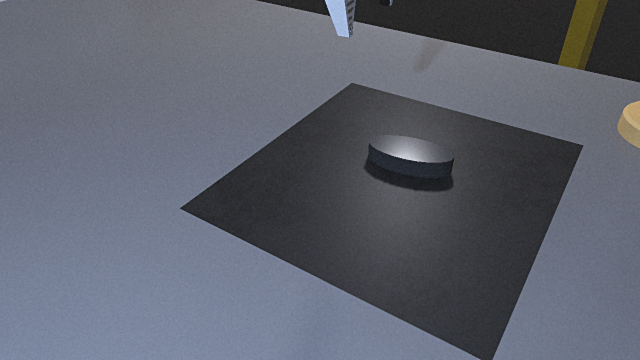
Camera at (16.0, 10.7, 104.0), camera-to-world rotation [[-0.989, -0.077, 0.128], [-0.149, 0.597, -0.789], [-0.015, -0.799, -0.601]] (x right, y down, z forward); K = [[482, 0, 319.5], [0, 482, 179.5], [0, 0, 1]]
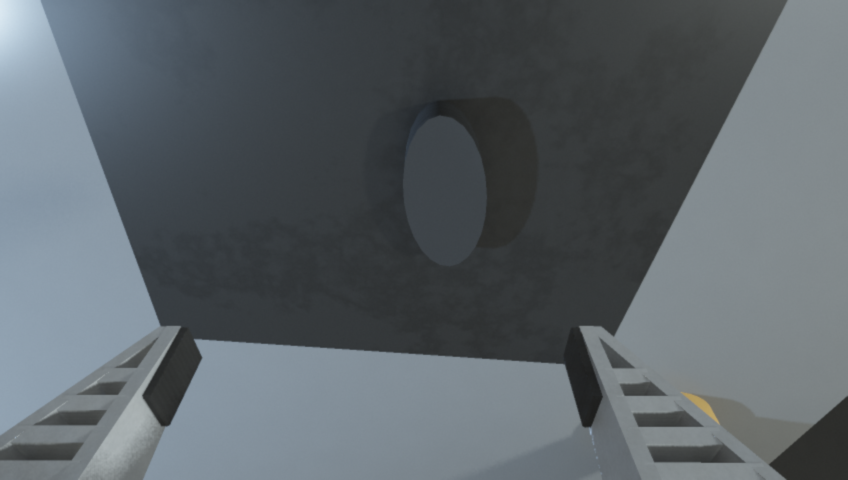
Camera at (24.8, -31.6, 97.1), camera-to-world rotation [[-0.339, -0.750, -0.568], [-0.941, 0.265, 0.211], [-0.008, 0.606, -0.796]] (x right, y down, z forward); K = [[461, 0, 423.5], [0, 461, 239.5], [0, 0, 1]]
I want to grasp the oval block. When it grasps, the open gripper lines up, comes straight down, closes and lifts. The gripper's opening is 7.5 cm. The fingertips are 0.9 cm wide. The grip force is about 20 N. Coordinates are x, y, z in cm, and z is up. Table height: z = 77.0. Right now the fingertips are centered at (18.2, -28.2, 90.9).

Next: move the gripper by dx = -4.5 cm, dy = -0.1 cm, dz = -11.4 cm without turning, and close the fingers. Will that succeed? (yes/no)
no

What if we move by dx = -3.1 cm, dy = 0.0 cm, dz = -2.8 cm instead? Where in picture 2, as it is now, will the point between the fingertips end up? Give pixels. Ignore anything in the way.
(431, 334)
